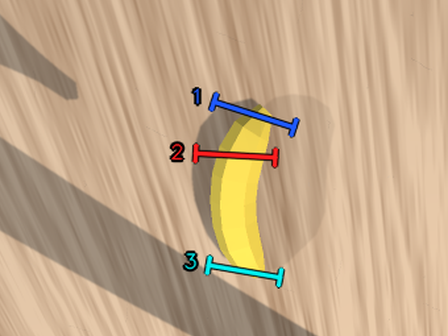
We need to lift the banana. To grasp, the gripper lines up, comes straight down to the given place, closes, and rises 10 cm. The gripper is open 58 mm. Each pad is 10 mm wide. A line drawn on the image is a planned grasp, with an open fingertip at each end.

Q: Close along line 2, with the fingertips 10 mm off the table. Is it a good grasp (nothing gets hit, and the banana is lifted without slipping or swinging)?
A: Yes
